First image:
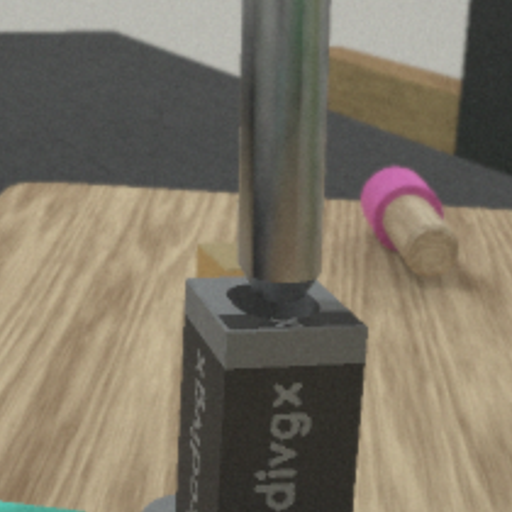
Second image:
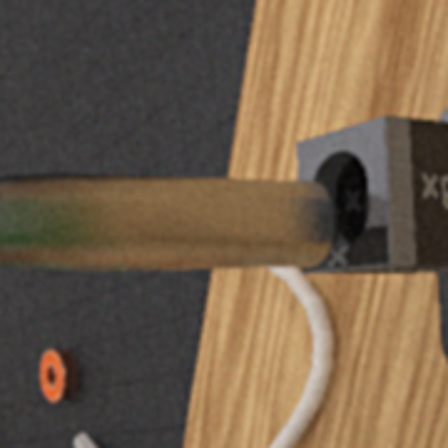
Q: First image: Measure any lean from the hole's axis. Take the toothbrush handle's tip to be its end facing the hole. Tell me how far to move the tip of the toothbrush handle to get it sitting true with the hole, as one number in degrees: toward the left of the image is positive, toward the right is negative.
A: 2°
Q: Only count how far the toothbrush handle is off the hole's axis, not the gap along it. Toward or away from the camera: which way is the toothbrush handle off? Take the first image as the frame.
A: Toward the camera
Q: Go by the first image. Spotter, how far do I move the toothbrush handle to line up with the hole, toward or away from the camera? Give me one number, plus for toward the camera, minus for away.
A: -4.5 mm
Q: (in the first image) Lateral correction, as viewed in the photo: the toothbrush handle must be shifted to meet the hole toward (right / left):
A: Left
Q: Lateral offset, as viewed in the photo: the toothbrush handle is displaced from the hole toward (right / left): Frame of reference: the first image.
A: Right
